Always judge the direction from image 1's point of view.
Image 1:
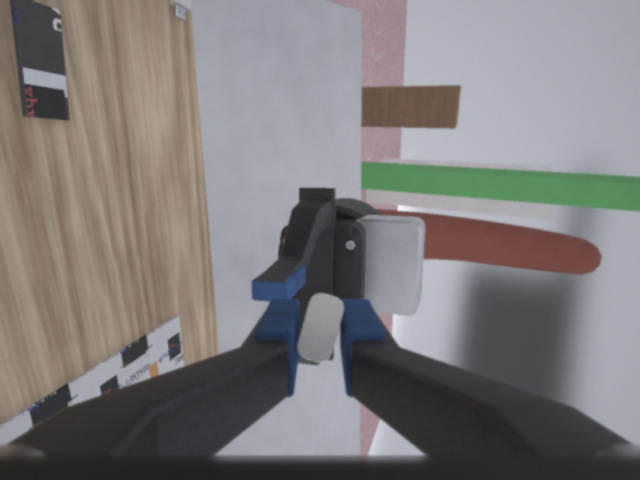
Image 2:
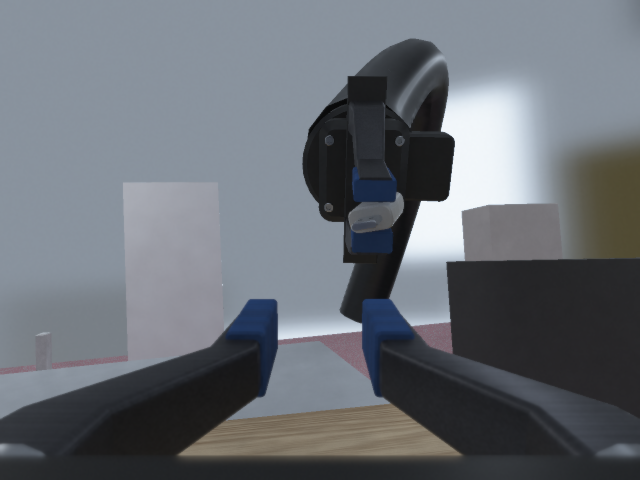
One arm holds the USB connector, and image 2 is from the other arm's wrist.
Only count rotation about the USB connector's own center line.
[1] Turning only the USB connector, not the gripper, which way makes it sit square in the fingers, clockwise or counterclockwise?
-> Counterclockwise
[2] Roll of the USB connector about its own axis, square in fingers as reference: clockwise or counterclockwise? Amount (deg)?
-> 16 deg clockwise
